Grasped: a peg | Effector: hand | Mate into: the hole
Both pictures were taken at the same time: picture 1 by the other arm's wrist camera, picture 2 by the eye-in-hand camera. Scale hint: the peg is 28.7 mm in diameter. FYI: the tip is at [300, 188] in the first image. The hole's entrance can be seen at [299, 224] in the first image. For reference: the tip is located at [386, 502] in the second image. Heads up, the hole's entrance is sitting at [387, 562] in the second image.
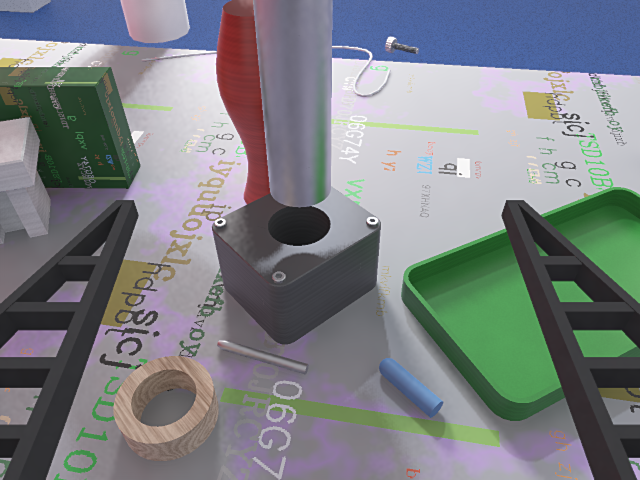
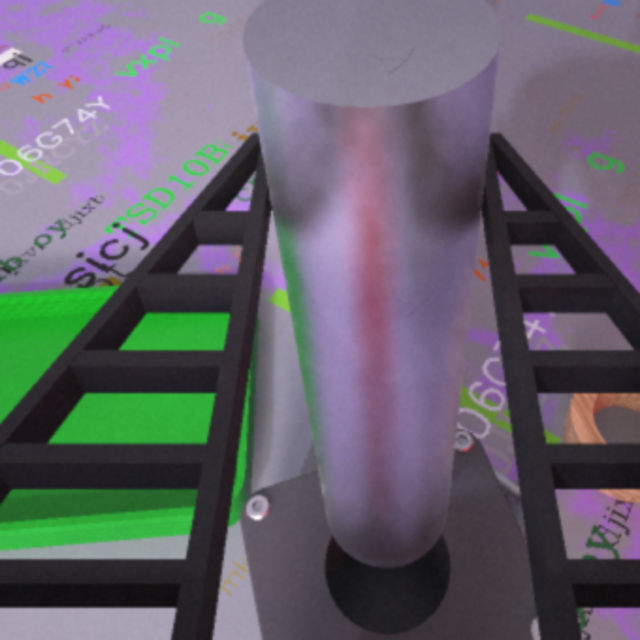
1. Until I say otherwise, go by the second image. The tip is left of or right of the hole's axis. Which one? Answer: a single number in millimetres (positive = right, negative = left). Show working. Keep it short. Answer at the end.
Tip at [386, 502], hole at [387, 562]
Gap along the axis ≈ 26.1 mm
Pushed straight in, it lands at [386, 543]
Its miss has a component of 0.9 px left
Scale that way ≈ 3.88 px/mm
Offset = 0.9 / 3.88 = 0.2 mm
Answer: -0.2
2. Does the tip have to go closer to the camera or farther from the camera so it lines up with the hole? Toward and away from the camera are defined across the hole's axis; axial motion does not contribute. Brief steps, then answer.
The second image: tip at [386, 502], hole at [387, 562]
The first image: tip at [300, 188], hole at [299, 224]
Let g be the gap along the axis, d the offset away from the second image's camera, and s the offset to the right in the second image
s ≈ -0.2 mm
In the second image it looks 12.7 mm out along the axis: 0.31 g + 0.95 d = 12.7
In the first image it looks 17.0 mm out along the axis: 0.76 g - 0.62 d - 0.2 s = 17.0
Solving: g = 26.2 mm, d = 4.8 mm
Answer: Closer
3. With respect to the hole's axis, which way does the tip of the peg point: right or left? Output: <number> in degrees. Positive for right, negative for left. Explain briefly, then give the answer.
Tip at [386, 502]
50 mm back along its center line: [383, 391]
If it were straight, that would be at [386, 391]
The difference has a component of 3.1 px left
At about 5.36 px/mm, that's 3.1 / 5.36 = 0.6 mm
Its back end leans asin(0.6 / 50) = 1° that way, so its tip points right
Answer: 1
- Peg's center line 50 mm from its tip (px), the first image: [296, 88]
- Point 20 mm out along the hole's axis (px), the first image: [297, 193]
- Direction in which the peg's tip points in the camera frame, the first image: [0.01, 0.74, 0.67]
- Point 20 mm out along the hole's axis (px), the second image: [387, 532]
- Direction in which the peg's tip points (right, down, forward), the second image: [0.02, 0.72, 0.70]
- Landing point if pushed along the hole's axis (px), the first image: [302, 229]
